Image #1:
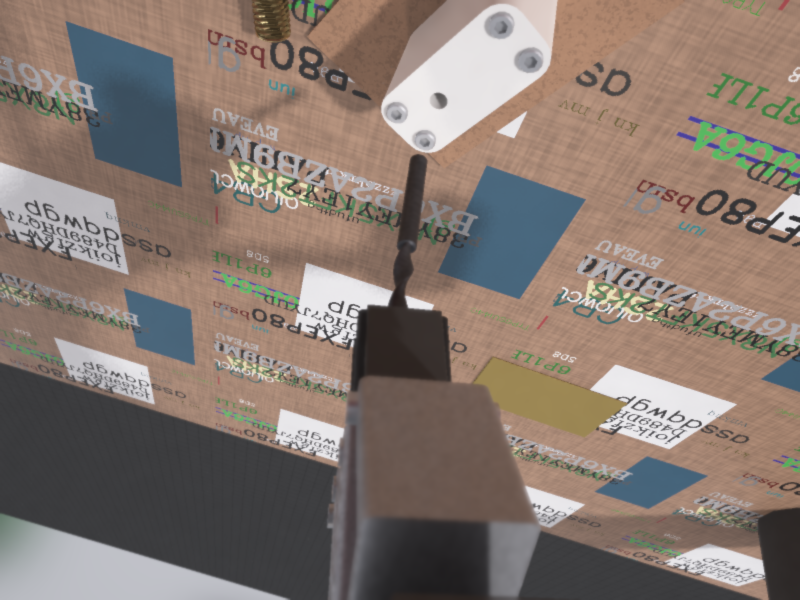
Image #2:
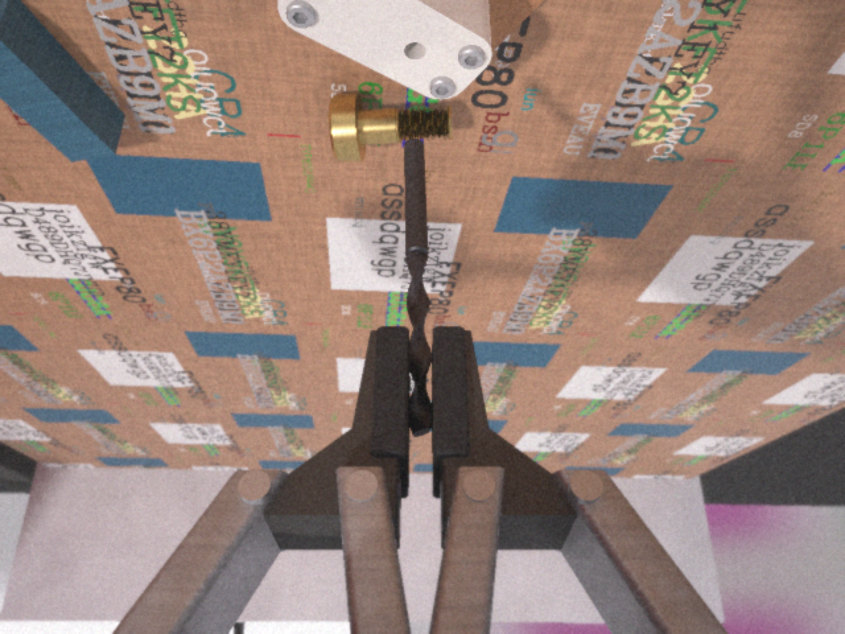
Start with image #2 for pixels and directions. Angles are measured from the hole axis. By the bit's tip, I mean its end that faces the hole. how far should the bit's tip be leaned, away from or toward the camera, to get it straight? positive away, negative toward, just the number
-6°

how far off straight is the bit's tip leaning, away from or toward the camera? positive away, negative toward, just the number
+6°
